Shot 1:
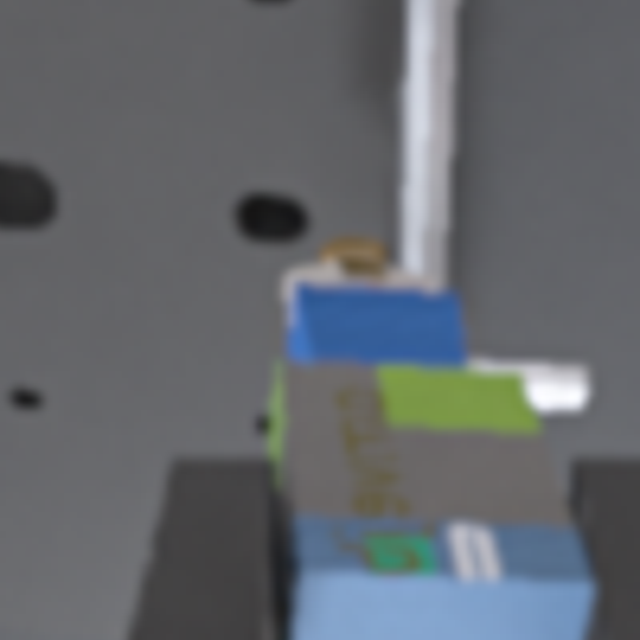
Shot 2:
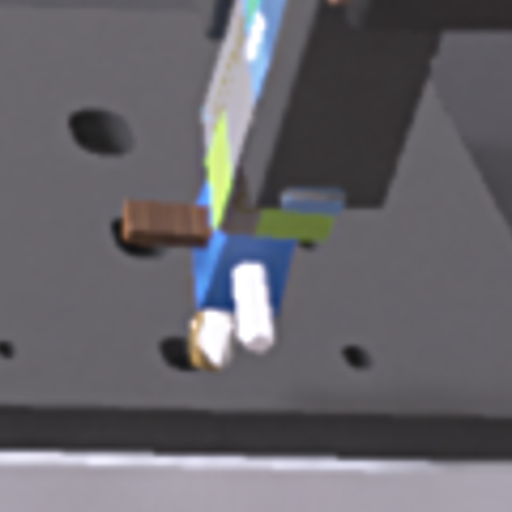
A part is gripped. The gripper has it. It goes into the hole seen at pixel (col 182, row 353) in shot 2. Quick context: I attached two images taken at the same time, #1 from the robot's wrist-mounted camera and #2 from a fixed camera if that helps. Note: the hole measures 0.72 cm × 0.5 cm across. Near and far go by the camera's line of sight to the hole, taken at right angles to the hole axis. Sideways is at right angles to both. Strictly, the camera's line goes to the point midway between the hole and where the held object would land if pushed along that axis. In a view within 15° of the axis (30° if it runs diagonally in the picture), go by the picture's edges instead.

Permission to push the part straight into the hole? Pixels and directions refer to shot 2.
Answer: Not yet. Tilt the part's back end 4° left and 16° farther from the camera, pivoting on its tip. Turn it 5° counterclockwise, as seen from its back end. Shift the part 2.9 mm left and 8.8 mm farther from the camera. Then push it straight in.
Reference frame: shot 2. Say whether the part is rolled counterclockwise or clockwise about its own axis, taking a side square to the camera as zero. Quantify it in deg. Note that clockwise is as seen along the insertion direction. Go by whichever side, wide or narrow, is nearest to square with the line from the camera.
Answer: Unclear from this view: probably between 5° counterclockwise and 39° counterclockwise. A closer look or another angle would help.
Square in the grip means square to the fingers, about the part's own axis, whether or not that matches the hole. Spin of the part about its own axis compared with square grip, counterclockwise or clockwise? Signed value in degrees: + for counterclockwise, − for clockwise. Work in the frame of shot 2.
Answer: -6
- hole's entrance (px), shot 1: (271, 219)
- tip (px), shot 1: (354, 258)
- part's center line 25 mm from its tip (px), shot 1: (382, 395)
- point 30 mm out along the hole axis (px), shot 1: (185, 363)
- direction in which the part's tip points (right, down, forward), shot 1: [-0.08, -0.54, 0.84]
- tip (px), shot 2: (207, 350)
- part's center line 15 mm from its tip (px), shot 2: (233, 270)
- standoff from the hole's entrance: 7.1 mm
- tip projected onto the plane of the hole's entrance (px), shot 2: (198, 398)
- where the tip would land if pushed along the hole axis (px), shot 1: (369, 228)
